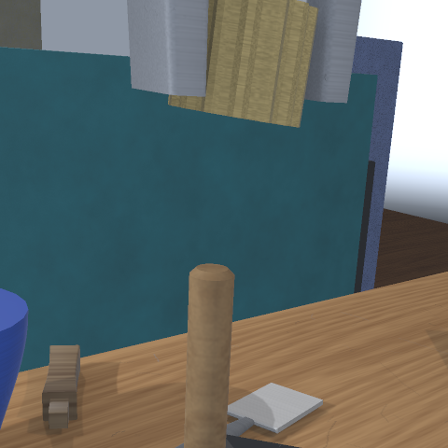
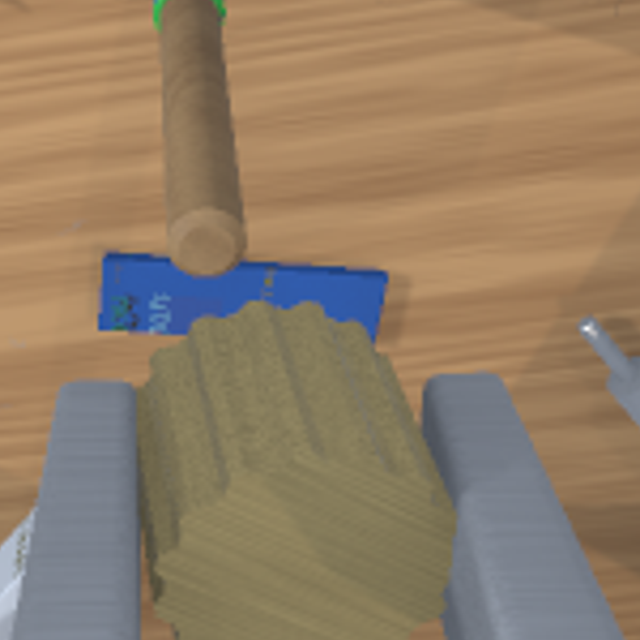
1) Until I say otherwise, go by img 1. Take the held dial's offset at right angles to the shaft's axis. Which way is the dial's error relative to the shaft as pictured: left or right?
Right
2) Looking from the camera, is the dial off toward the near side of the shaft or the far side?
Far side
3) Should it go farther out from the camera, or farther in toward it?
Farther in toward the camera, 2 mm.
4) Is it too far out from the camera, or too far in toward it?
Too far out from the camera, 2 mm.
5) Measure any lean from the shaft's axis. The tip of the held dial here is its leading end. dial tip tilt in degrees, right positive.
-5
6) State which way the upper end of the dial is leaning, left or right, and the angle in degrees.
Right, 5 degrees
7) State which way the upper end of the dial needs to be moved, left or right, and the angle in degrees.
Left, 5 degrees
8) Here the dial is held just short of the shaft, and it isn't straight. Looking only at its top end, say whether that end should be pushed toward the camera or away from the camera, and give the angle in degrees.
Toward the camera, 3°
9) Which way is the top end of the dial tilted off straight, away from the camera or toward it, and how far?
Away from the camera, 3 degrees
